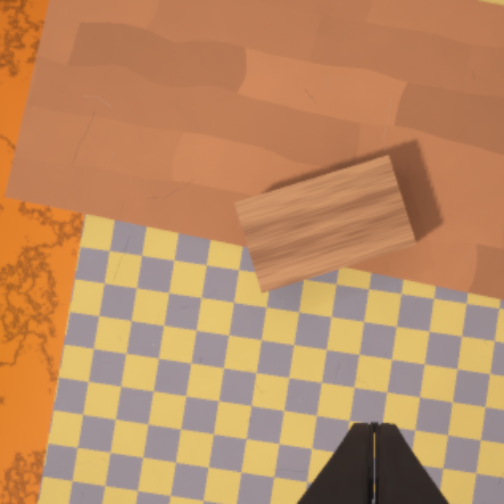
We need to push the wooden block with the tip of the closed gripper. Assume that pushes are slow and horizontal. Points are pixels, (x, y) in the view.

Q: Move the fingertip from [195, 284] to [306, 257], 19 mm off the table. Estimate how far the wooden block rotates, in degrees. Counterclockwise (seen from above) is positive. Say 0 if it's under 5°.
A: 13
